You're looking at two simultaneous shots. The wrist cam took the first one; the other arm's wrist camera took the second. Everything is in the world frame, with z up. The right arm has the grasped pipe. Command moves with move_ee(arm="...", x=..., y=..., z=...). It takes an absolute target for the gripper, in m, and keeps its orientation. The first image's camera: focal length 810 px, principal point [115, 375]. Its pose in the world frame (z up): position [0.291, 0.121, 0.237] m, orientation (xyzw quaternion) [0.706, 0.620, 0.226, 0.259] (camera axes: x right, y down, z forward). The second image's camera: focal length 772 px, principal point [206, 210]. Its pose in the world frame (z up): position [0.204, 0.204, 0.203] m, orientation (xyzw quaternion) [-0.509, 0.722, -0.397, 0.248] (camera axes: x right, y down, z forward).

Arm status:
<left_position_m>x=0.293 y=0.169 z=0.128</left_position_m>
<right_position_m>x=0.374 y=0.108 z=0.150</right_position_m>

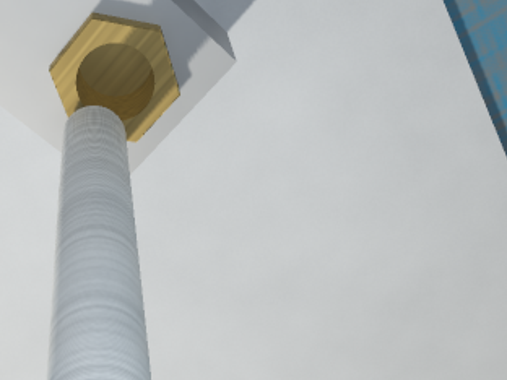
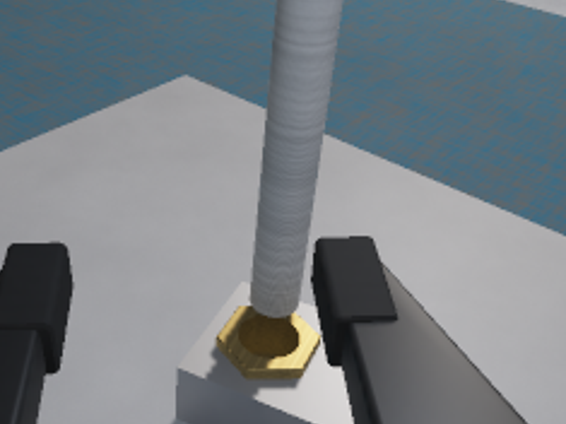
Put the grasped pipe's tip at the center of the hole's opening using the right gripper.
move_ee(arm="right", x=0.362, y=0.115, z=0.146)
